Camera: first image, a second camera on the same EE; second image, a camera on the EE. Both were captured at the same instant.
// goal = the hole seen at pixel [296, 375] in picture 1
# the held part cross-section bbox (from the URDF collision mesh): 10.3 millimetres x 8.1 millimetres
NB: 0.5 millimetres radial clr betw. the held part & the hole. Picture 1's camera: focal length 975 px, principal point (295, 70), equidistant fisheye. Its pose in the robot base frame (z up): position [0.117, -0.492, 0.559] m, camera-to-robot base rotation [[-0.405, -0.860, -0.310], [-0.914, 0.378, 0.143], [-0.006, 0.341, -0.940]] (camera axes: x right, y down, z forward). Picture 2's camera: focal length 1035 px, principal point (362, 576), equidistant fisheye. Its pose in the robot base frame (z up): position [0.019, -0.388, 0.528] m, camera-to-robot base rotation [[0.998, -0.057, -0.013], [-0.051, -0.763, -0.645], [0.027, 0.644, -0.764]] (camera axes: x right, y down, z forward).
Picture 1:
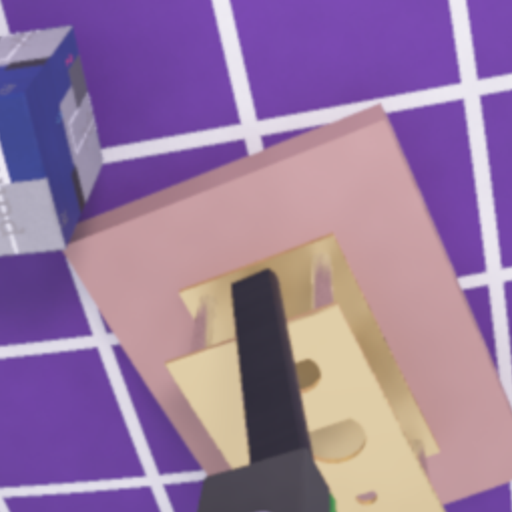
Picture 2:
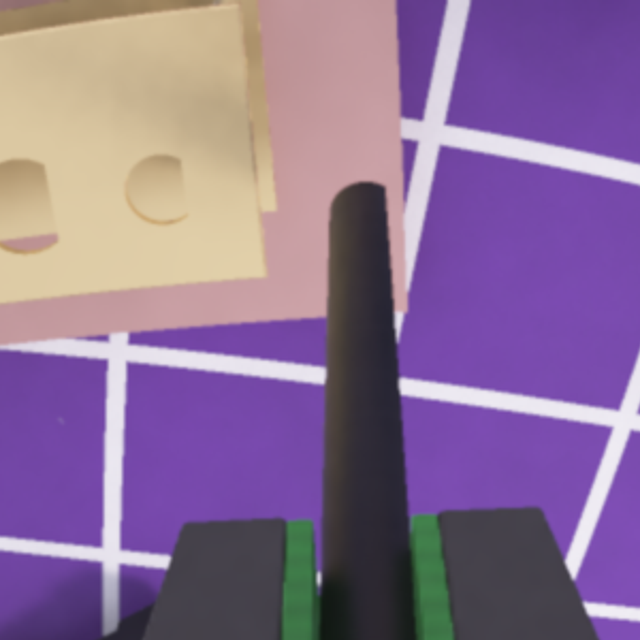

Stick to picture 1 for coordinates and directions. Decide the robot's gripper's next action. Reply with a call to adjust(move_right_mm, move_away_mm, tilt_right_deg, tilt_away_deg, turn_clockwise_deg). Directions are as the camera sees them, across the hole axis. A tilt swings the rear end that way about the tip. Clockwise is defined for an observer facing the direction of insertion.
adjust(9.7, 28.2, -7, 2, -1)
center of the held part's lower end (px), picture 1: (255, 286)
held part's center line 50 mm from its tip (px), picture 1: (278, 440)
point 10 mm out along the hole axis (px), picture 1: (296, 402)
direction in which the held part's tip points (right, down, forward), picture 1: [-0.11, -0.31, 0.94]
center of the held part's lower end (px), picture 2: (365, 213)
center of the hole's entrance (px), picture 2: (161, 190)
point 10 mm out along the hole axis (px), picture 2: (151, 213)
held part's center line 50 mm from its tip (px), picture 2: (373, 435)
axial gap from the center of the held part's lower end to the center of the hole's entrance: 6.9 mm
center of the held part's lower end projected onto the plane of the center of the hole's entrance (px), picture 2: (364, 197)
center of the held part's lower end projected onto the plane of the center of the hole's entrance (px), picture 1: (256, 269)
